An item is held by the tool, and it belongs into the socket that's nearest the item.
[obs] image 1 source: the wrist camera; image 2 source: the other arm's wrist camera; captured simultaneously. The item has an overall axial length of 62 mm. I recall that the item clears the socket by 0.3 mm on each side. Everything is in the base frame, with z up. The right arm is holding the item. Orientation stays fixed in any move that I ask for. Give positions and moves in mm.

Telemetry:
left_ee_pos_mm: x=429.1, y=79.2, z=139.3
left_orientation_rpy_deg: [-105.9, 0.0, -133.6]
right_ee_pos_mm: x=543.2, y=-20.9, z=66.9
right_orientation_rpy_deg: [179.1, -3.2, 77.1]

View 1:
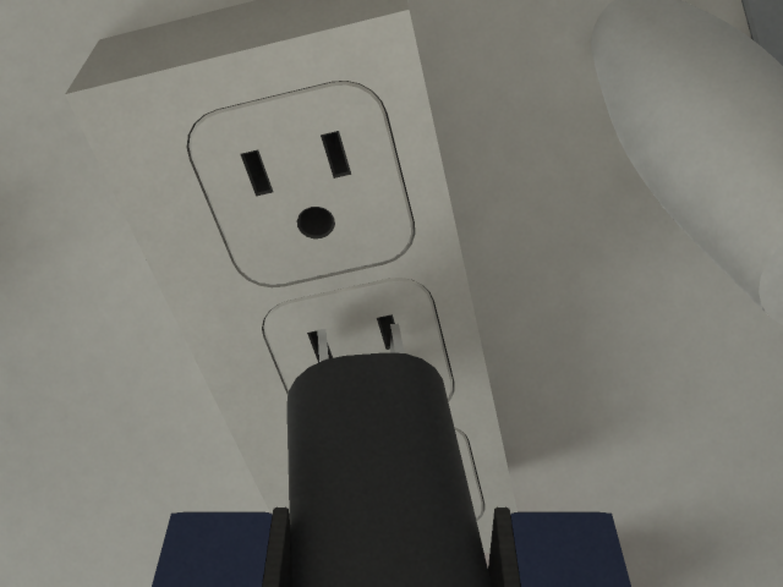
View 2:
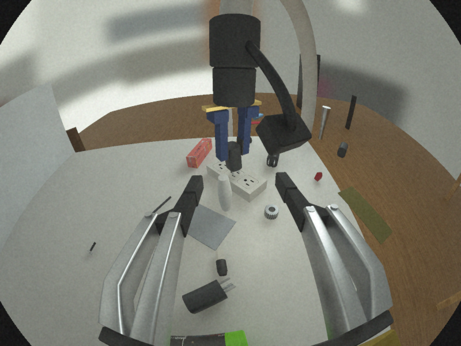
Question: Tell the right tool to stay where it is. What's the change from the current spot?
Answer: x=0.0, y=0.0, z=0.0
